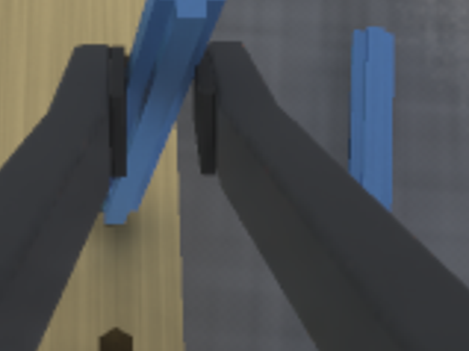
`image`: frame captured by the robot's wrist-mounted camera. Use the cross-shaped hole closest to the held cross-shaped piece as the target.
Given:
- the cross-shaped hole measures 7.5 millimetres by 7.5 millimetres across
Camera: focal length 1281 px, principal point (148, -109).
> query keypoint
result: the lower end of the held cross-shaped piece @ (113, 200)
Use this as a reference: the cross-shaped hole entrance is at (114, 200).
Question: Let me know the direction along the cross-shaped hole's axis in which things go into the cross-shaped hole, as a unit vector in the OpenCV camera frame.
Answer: [0.00, 0.50, 0.87]
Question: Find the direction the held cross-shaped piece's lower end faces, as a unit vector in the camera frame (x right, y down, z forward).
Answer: [-0.13, 0.50, 0.86]
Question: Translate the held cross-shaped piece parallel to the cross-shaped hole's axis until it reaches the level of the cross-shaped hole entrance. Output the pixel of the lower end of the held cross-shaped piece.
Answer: (114, 208)
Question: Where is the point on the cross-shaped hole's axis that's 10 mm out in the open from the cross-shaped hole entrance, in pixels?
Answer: (112, 181)
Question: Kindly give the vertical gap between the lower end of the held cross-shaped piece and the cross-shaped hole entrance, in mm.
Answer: 4.2
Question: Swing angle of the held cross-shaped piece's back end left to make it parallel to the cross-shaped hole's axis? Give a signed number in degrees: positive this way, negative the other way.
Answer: 7
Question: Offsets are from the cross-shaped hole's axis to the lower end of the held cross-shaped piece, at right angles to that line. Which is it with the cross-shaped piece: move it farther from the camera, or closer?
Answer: Move it farther from the camera, 1.1 mm.
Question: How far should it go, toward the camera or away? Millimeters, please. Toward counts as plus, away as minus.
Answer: -1.1 mm
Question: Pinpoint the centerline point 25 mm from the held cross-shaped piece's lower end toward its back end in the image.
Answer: (132, 147)
